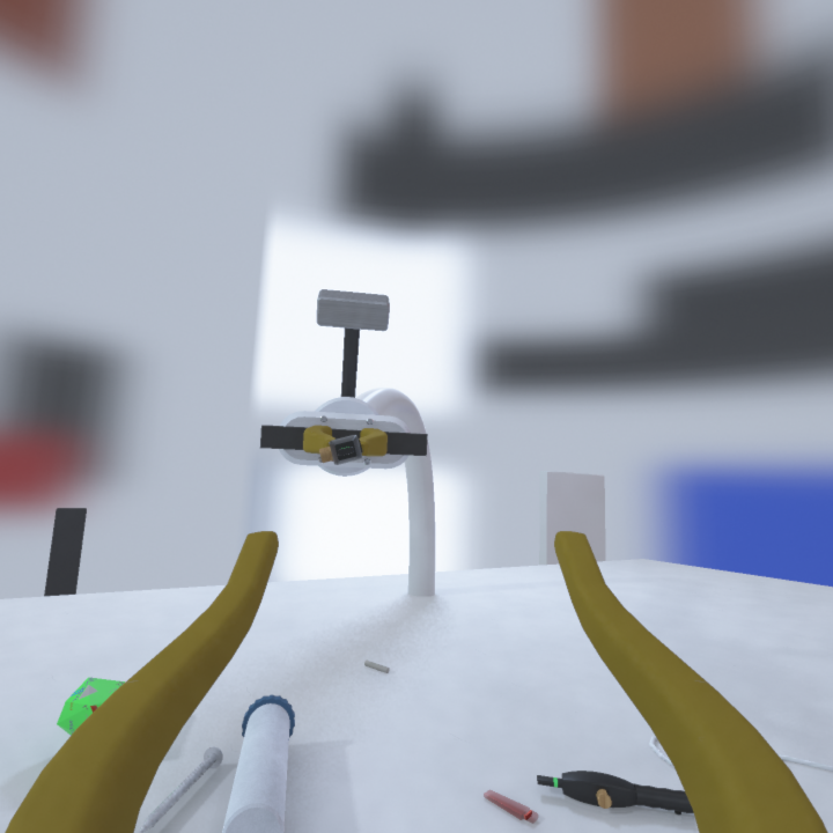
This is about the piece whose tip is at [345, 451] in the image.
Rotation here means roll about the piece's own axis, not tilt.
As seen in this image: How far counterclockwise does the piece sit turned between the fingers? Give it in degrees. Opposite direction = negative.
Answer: +17

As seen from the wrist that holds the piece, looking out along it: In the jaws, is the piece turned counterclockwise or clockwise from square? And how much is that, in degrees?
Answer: Clockwise, 17°
